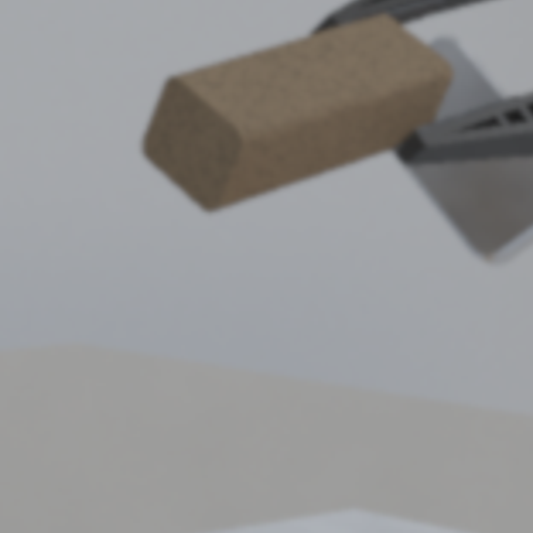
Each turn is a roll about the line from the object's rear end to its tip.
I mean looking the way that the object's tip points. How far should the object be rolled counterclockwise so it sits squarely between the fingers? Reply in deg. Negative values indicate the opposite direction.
20
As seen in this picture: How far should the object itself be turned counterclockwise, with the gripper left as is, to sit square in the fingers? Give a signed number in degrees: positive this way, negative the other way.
-20
